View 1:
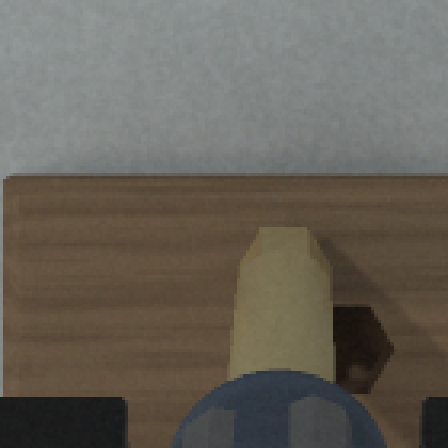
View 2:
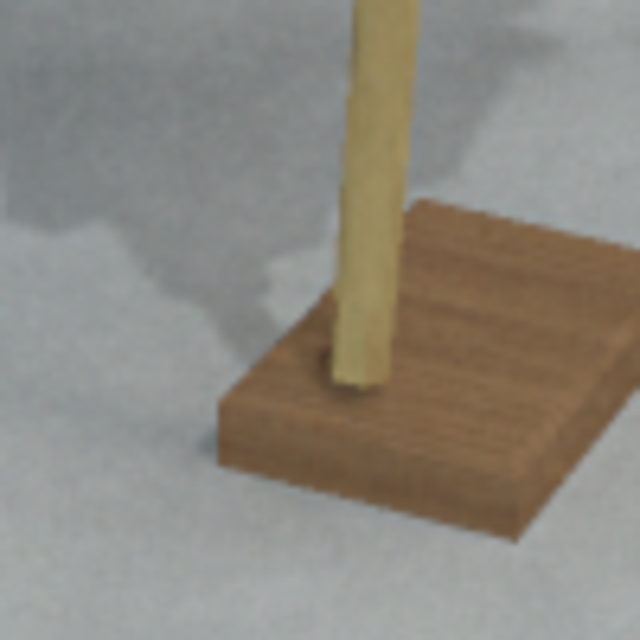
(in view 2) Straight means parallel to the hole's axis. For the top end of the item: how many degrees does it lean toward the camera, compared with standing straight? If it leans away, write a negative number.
-8°

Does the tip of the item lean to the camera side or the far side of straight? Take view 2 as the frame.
It leans to the camera side, by 8°.

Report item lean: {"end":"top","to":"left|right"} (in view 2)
{"end":"top","to":"right"}

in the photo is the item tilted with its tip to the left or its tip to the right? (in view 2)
left

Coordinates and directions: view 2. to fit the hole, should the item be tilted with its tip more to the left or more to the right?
right

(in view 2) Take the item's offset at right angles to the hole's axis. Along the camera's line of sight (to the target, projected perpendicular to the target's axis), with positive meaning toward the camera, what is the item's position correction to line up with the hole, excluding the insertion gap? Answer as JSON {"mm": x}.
{"mm": -8.5}

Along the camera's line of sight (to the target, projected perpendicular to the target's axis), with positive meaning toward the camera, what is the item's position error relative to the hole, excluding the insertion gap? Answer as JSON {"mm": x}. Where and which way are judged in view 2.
{"mm": 8.5}

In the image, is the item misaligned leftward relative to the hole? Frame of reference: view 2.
No
